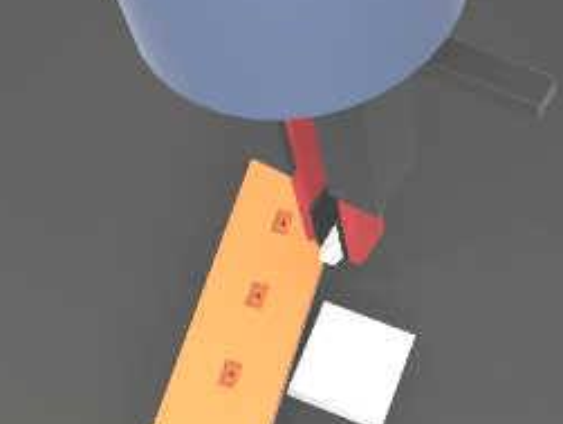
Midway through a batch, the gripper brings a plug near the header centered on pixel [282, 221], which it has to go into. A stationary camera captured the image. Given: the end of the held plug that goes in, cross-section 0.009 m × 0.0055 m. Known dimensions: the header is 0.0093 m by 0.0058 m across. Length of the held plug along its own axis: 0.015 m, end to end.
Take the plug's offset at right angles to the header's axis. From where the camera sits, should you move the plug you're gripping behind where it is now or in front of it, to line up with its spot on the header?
Behind
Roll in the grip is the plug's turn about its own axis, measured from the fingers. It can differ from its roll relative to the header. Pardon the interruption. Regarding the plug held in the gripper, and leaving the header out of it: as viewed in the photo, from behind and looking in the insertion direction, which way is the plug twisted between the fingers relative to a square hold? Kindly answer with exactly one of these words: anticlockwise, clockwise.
anticlockwise
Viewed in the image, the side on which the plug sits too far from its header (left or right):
Right
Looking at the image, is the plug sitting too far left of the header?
No
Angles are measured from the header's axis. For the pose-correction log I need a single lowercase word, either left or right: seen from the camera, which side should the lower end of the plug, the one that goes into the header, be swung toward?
right
